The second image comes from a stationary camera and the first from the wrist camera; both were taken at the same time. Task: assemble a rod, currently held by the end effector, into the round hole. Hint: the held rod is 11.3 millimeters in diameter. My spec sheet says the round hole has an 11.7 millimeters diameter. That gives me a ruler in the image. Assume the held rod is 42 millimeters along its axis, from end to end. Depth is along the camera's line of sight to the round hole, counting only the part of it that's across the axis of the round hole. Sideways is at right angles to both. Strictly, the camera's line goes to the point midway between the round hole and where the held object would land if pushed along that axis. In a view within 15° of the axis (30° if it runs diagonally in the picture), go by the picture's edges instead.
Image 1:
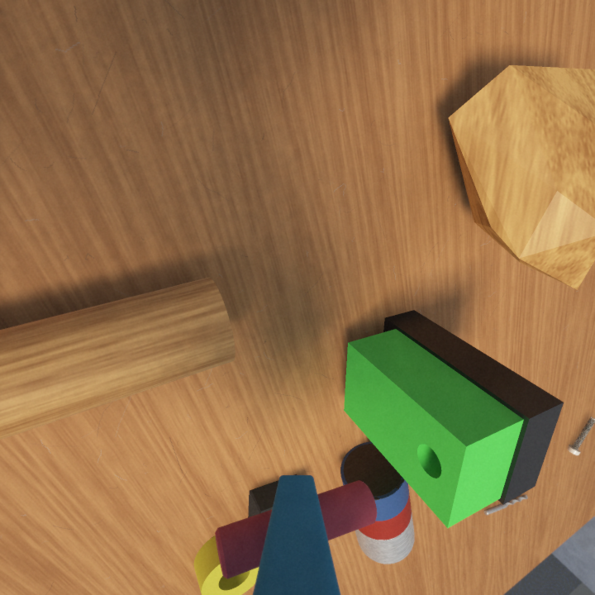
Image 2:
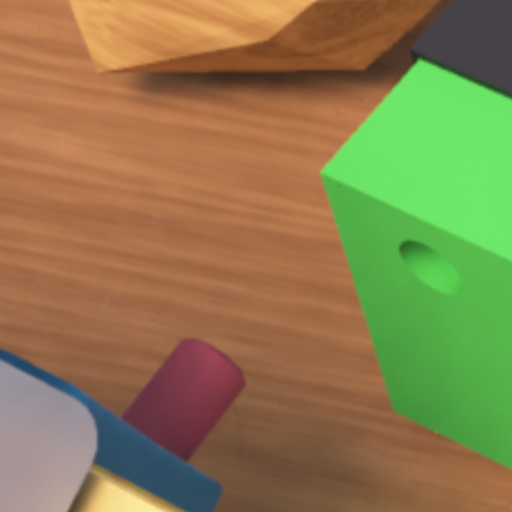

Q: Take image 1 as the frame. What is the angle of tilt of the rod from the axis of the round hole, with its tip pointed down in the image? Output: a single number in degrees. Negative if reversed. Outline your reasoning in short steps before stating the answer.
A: Tip at (368, 500)
30 mm back along its center line: (265, 537)
If it were straight, that would be at (269, 548)
The difference has a component of 11.5 px up in the image
At about 4.47 px/mm, that's 11.5 / 4.47 = 2.6 mm
Its rear end leans asin(2.6 / 30) = 5° that way, so its tip points down in the image
=> 5
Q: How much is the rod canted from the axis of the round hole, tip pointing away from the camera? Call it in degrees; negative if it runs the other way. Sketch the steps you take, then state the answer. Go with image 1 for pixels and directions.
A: Tip at (368, 500)
30 mm back along its center line: (265, 537)
If it were straight, that would be at (269, 548)
The difference has a component of 1.3 px away from the camera
At about 0.79 px/mm, that's 1.3 / 0.79 = 1.6 mm
Its rear end leans asin(1.6 / 30) = 3° that way, so its tip points toward the camera
=> -3
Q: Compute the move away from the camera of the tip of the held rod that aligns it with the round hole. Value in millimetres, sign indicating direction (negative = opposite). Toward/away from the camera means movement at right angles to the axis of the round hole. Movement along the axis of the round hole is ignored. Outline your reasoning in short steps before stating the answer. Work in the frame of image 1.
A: Image 1: tip at (368, 500), round hole at (429, 460)
Image 2: tip at (216, 359), round hole at (430, 267)
Let g be the gap along the axis, d the offset away from image 1's camera, and s the offset downward in image 1
s ≈ 2.7 mm
In image 1 it looks 20.2 mm out along the axis: 0.84 g + 0.54 d - 0.01 s = 20.2
In image 2 it looks -15.4 mm across the axis (right is positive): 1.0 d + 0.04 s = -15.4
Solving: g = 34.0 mm, d = -15.5 mm
=> 15.5
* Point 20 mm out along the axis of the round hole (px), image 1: (382, 482)
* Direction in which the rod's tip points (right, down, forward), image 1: [0.93, -0.15, 0.32]
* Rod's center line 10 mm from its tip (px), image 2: (174, 413)
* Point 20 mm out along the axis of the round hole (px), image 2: (353, 361)
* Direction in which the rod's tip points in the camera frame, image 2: [0.49, -0.75, 0.44]
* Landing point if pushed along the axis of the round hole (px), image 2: (356, 196)
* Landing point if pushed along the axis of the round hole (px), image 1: (457, 457)
